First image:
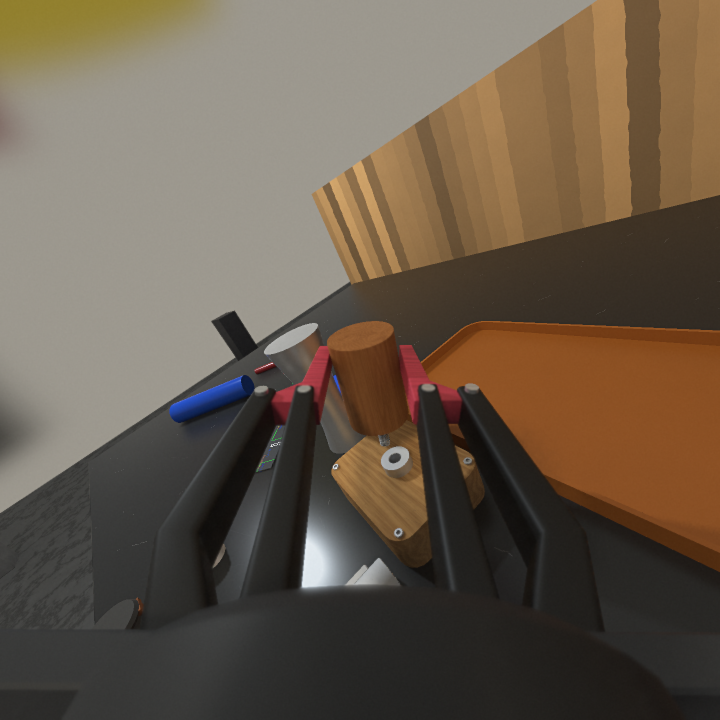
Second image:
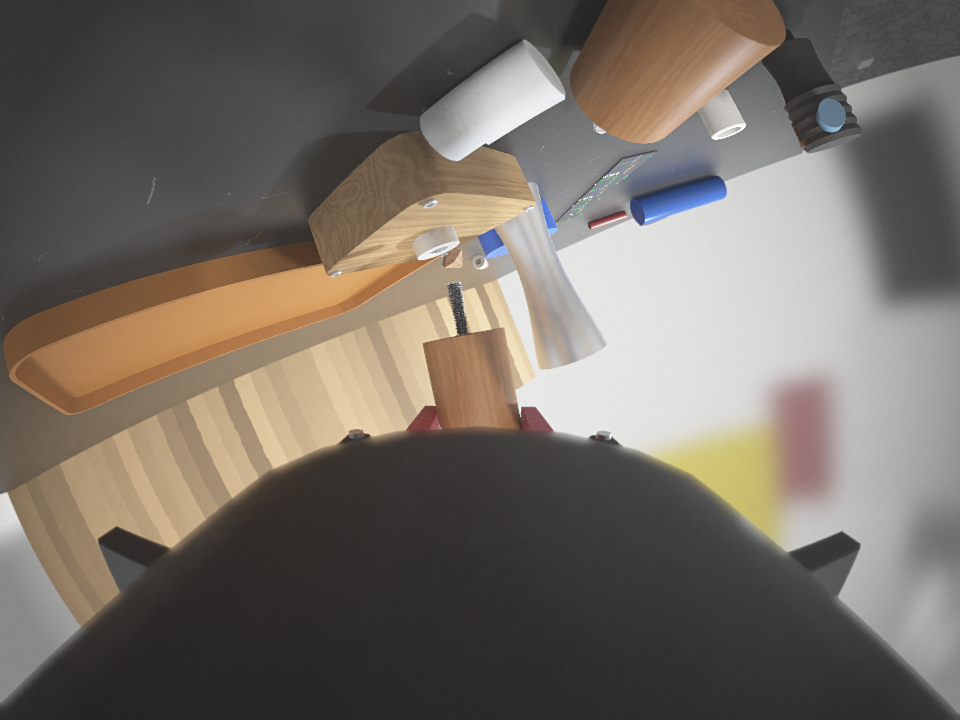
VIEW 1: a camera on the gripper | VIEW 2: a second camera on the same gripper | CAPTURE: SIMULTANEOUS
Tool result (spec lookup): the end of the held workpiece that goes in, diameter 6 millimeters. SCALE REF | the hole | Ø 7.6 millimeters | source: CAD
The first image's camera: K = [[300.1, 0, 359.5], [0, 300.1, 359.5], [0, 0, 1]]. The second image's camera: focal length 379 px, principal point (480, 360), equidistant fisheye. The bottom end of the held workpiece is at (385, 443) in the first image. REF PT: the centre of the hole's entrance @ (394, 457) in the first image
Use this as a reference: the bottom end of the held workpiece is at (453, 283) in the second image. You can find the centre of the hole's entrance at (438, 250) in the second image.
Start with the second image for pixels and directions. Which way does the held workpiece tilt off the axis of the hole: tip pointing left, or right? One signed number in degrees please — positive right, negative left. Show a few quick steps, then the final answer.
Tip at (453, 283)
50 mm back along its center line: (477, 409)
If it were straight, that would be at (501, 401)
The difference has a component of 25.0 px left
At about 2.54 px/mm, that's 25.0 / 2.54 = 9.8 mm
Its back end leans asin(9.8 / 50) = 11° that way, so its tip points right
Answer: 11
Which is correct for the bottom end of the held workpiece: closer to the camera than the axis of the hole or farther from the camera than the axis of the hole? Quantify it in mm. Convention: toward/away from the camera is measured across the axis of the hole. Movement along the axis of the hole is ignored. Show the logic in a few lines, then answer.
The second image: tip at (453, 283), hole at (438, 250)
The first image: tip at (385, 443), hole at (394, 457)
Let g be the gap along the axis, d the offset away from the second image's camera, and s the offset to the right in the second image
s ≈ 0.5 mm
In the second image it looks 13.7 mm out along the axis: 0.98 g + 0.19 d = 13.7
In the first image it looks 9.4 mm out along the axis: 0.74 g + 0.65 d + 0.19 s = 9.4
Solving: g = 14.4 mm, d = -2.1 mm
Answer: 2.1 mm closer
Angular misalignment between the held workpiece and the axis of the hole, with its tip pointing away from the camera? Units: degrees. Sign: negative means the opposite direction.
1
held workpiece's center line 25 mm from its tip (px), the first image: (377, 408)
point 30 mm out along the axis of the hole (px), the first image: (375, 419)
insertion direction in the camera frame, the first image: [0.40, 0.82, 0.40]
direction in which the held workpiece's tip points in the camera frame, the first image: [0.21, 0.86, 0.45]
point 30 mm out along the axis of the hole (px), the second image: (467, 320)
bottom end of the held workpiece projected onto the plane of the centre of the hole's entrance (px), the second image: (439, 249)
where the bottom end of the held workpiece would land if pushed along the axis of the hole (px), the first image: (394, 460)
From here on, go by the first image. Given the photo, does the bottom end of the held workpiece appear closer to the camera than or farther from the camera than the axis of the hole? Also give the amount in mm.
1.8 mm closer
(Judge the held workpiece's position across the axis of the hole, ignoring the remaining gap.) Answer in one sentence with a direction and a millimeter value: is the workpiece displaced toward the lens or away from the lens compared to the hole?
It is displaced 1.8 mm toward the lens.
